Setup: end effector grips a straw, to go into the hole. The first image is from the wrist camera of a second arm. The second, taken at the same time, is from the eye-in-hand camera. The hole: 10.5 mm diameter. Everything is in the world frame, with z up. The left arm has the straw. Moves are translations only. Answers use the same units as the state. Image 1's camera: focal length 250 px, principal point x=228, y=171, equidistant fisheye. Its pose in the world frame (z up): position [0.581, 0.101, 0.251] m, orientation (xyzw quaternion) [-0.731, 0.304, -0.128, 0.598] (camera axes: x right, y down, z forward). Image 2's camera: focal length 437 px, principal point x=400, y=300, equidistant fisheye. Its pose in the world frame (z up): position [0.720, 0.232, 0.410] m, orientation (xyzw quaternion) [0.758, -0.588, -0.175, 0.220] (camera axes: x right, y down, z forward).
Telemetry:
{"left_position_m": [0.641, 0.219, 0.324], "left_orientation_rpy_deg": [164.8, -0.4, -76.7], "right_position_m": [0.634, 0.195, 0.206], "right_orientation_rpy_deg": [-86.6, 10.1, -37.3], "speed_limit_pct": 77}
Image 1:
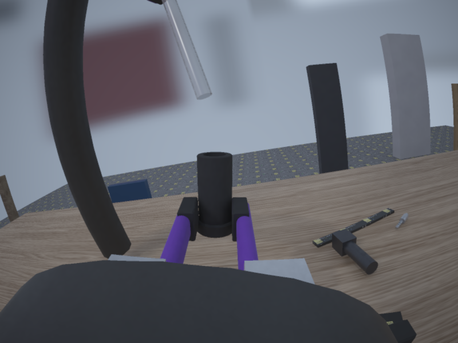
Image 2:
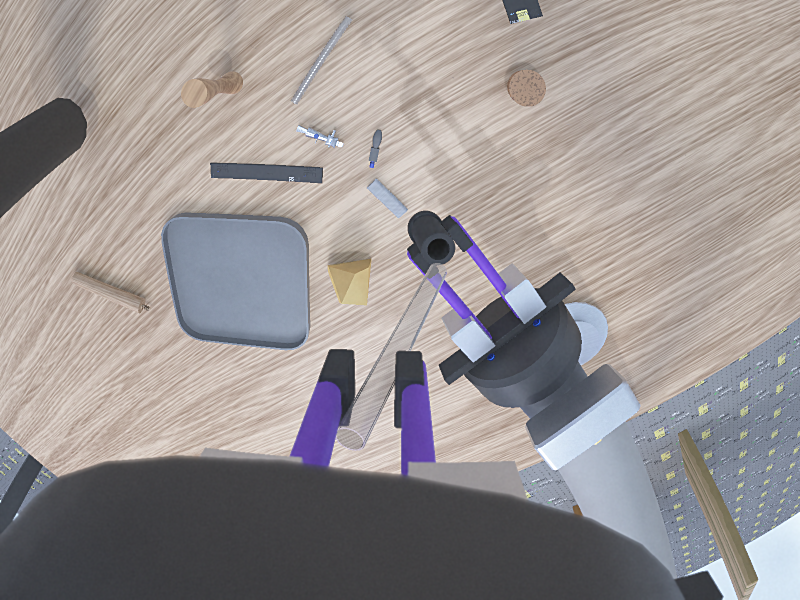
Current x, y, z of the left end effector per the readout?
[0.641, 0.219, 0.324]
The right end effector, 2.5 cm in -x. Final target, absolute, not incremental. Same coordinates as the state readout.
[0.609, 0.195, 0.206]
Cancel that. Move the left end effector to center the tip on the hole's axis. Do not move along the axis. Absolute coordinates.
[0.643, 0.214, 0.323]
